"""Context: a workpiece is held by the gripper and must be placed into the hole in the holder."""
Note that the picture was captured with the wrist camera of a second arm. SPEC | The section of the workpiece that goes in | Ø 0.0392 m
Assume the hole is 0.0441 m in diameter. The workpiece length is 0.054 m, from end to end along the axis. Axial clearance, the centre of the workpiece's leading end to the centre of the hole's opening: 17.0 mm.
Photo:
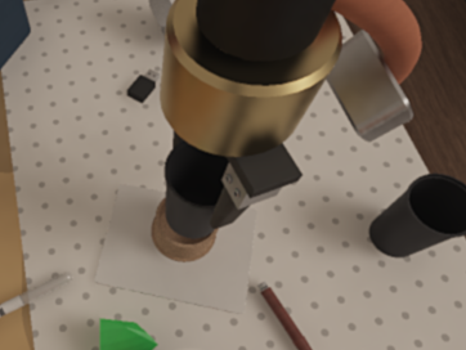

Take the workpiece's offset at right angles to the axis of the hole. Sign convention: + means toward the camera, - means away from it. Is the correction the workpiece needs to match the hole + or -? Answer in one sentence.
The correction is -.

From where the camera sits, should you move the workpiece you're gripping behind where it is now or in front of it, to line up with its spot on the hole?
Behind

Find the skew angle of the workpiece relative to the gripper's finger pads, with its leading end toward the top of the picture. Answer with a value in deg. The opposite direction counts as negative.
0
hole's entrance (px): (187, 218)
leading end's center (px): (192, 213)
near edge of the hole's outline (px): (179, 243)
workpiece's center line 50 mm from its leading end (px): (205, 174)
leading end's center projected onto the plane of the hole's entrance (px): (188, 224)
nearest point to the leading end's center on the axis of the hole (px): (190, 207)
